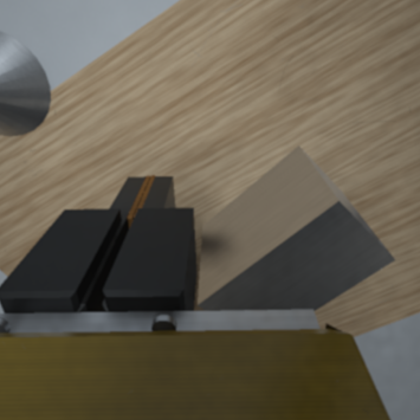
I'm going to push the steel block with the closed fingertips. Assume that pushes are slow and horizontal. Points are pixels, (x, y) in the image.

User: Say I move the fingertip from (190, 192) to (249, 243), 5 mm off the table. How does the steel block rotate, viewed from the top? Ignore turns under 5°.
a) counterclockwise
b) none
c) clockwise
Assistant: a
